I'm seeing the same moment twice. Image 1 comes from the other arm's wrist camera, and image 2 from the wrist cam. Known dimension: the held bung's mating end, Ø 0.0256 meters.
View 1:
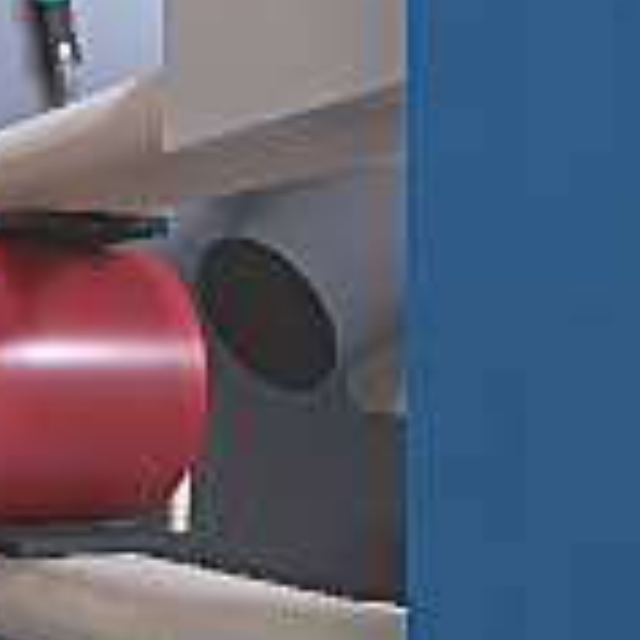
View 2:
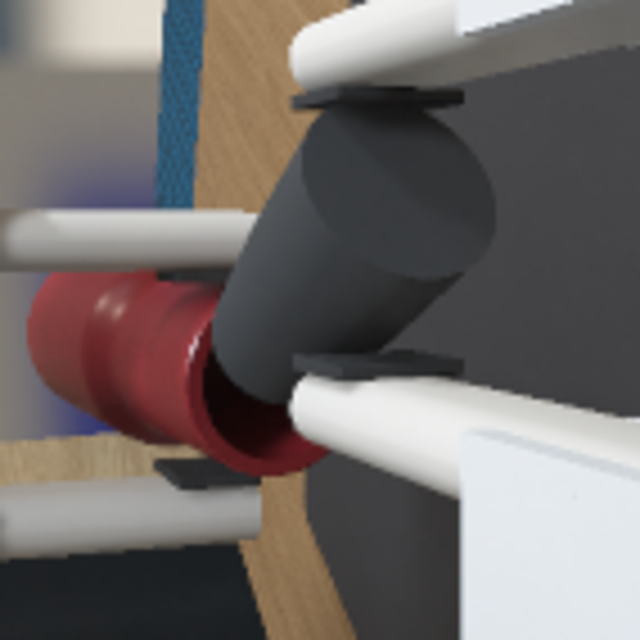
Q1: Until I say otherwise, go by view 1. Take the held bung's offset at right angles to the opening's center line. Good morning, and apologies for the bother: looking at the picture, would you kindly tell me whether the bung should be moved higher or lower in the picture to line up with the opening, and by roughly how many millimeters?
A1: Lower, by 8.3 mm

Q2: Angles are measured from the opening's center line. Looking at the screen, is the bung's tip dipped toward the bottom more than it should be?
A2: Yes

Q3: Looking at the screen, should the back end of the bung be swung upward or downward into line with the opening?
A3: downward

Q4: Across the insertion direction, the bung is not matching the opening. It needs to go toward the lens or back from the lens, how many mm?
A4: Back from the lens, 6.2 mm.
